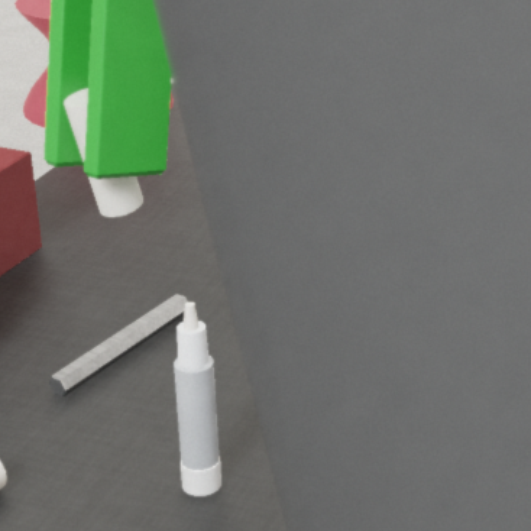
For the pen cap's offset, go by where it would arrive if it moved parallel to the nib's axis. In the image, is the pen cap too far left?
Yes

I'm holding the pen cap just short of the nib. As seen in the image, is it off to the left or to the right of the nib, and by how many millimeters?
To the left, 15.4 mm

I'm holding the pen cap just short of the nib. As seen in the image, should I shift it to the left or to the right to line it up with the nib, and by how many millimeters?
To the right, 15.4 mm

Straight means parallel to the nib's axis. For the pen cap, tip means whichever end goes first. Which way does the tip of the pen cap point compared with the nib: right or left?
Right

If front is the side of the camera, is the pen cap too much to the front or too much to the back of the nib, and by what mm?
Too much to the back, 10.8 mm.

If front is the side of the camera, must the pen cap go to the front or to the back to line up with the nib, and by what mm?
To the front, 10.8 mm.

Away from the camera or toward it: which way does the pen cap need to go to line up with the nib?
toward
